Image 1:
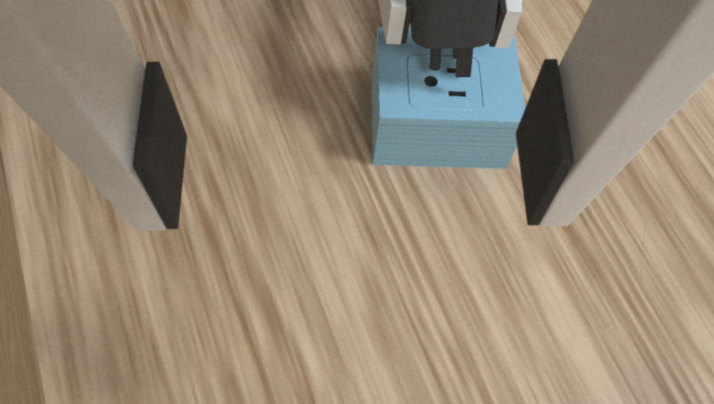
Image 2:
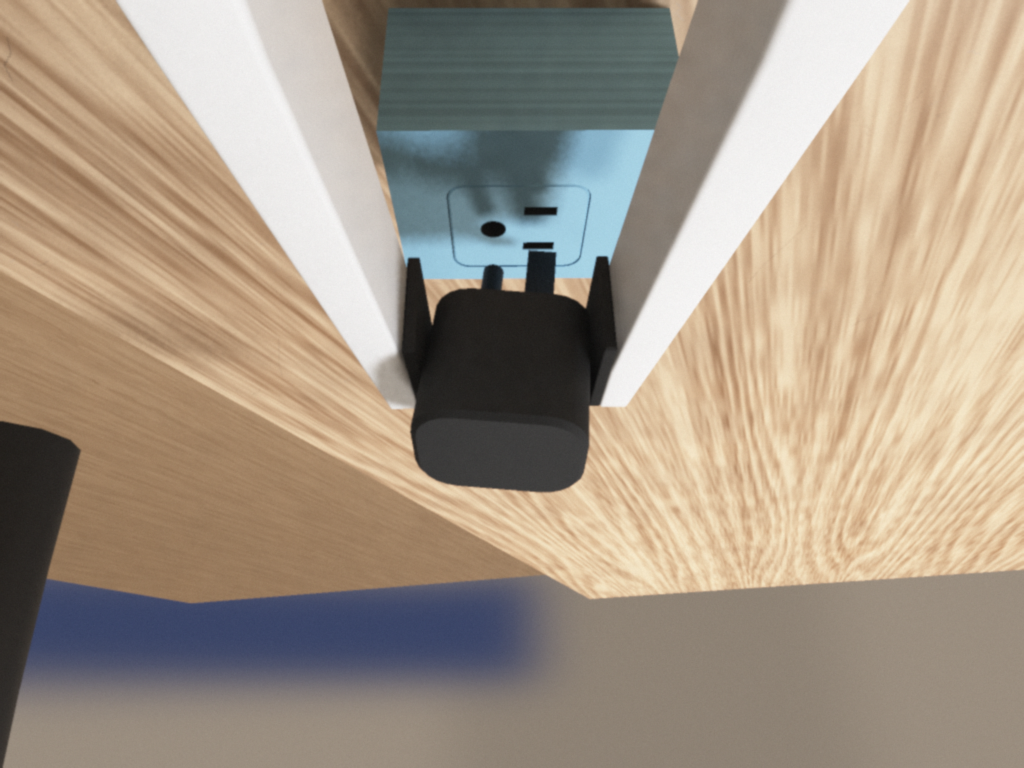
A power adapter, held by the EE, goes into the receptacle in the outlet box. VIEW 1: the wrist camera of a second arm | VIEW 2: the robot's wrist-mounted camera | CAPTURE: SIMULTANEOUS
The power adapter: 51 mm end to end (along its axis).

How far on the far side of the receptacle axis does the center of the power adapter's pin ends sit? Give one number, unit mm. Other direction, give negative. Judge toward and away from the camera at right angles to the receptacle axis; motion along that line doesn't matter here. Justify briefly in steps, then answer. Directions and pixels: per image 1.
Image 1: leading end at [449, 67], receptacle at [444, 81]
Image 2: leading end at [518, 272], receptacle at [517, 229]
Let g be the gap along the axis, d the offset away from image 1's camera, and s the offset to the right in image 1
s ≈ 0.4 mm
In image 1 it looks 6.1 mm out along the axis: 0.64 g + 0.77 d = 6.1
In image 2 it looks 9.8 mm out along the axis: 0.78 g - 0.6 d + 0.18 s = 9.8
Solving: g = 11.3 mm, d = -1.5 mm
Final answer: -1.5

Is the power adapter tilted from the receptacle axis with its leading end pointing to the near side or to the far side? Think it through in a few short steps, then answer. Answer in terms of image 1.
Leading end at [449, 67]
30 mm back along its center line: [453, 6]
If it were straight, that would be at [462, 17]
The difference has a component of 10.3 px to the far side
At about 1.89 px/mm, that's 10.3 / 1.89 = 5.4 mm
Its back end leans asin(5.4 / 30) = 10° that way, so its leading end points to the near side
Final answer: near side

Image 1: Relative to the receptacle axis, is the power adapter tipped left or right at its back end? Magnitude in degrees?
left, 9°
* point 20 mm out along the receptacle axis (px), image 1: [452, 50]
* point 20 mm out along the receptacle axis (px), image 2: [519, 300]
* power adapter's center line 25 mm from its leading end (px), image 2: [510, 352]
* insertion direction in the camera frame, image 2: [-0.02, -0.90, 0.44]
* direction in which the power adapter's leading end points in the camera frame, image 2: [0.08, -0.78, 0.62]
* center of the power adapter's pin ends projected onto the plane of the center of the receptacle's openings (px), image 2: [517, 233]
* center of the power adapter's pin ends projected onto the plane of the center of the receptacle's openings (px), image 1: [444, 84]
